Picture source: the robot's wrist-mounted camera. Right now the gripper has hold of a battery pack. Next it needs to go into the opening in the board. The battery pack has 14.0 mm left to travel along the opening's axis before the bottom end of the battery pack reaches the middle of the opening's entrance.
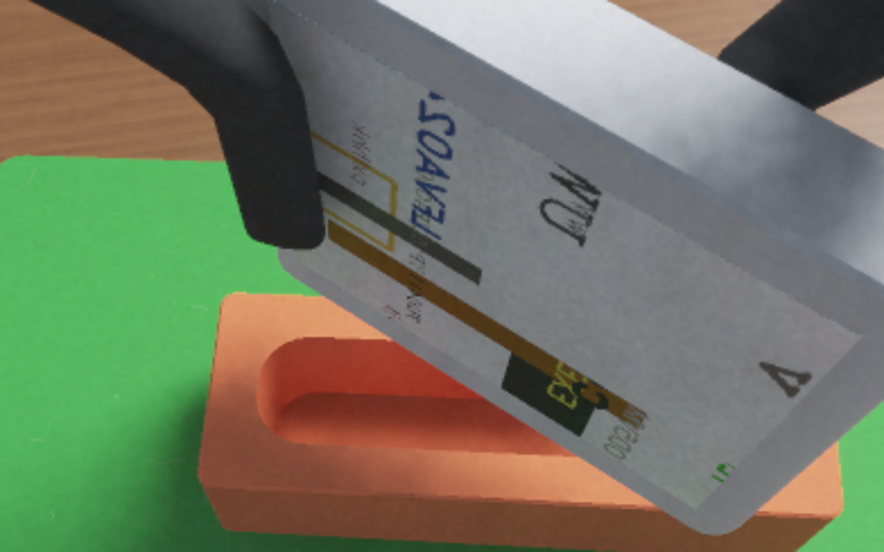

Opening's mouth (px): (517, 398)
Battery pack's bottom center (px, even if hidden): (508, 364)
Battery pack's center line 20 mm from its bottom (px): (536, 268)
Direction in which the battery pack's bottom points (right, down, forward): [-0.01, 0.31, 0.95]
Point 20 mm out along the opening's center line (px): (536, 316)
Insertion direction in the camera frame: [0.03, 0.34, 0.94]
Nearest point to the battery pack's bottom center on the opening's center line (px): (530, 343)
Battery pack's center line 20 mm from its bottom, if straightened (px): (529, 263)
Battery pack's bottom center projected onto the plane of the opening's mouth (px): (497, 418)
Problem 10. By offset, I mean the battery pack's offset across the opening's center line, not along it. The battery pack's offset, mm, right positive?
-2.0 mm
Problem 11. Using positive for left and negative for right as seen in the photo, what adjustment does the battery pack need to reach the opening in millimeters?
-2.0 mm
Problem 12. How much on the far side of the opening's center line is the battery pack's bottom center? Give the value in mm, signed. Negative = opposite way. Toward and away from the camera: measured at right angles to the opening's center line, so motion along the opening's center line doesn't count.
-3.3
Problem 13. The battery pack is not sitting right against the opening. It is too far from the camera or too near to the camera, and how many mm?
Too near to the camera, by 3.3 mm.
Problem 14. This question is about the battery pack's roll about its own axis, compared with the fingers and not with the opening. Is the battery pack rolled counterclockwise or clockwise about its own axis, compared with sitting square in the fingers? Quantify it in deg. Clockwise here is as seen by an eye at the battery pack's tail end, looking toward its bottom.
30° clockwise
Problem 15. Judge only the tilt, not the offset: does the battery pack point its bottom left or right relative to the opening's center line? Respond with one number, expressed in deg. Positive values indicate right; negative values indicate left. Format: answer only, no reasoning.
-2
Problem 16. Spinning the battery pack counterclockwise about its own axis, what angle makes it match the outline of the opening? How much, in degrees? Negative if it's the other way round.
+31
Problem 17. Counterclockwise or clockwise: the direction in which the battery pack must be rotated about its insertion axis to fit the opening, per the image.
counterclockwise
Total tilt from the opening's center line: 3°
